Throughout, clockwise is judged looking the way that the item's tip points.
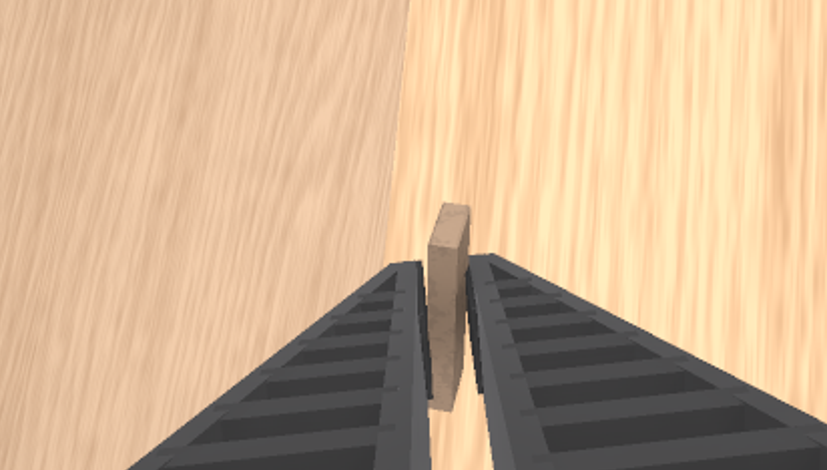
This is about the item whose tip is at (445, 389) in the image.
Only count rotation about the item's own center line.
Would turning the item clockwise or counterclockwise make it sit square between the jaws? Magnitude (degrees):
16.0° counterclockwise

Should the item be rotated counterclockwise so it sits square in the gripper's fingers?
Yes
